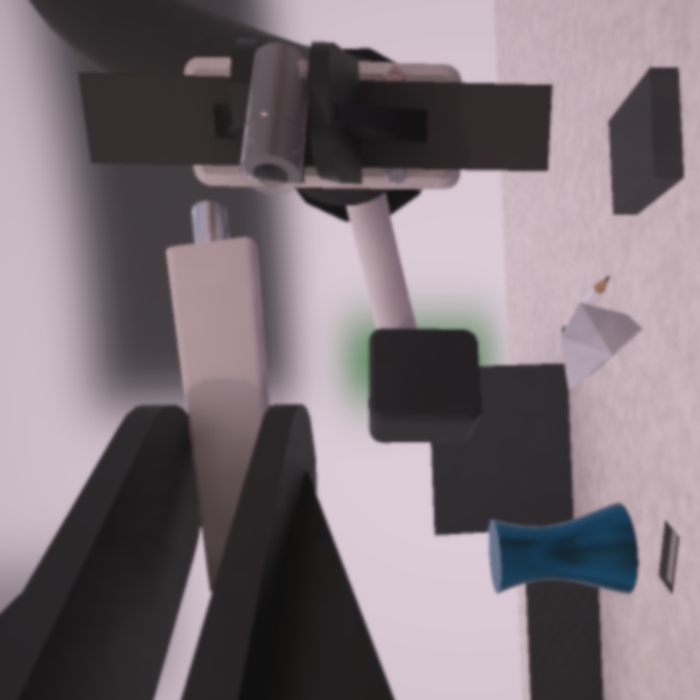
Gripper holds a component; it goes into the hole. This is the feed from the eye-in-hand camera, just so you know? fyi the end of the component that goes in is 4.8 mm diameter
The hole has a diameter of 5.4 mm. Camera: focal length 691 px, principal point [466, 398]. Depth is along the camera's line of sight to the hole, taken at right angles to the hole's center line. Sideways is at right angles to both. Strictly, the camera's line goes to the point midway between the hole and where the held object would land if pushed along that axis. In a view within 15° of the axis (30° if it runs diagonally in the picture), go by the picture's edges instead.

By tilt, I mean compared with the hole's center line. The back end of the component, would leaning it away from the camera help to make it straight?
No
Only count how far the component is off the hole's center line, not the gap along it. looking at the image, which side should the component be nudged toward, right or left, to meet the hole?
right
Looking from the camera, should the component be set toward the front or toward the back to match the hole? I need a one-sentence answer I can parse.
It should be set toward the back.
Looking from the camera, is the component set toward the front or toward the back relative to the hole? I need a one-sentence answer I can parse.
It is set toward the front.
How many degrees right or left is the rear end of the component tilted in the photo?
11° right.
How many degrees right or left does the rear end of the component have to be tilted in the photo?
11° left.
